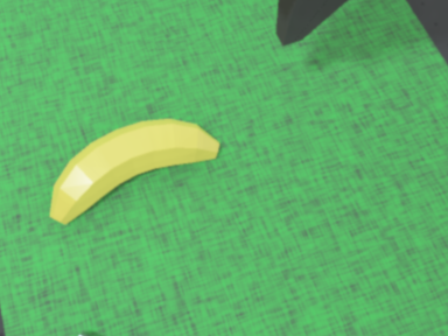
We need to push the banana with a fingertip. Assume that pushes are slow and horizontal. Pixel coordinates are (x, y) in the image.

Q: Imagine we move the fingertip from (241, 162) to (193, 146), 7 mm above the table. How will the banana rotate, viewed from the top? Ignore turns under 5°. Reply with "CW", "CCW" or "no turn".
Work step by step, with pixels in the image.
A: In the image, it goes mostly left.
The center of mass is at (129, 158).
The push's line passes above the center of mass.
Pushing left, above the center of mass, turns it counterclockwise.
Answer: CCW
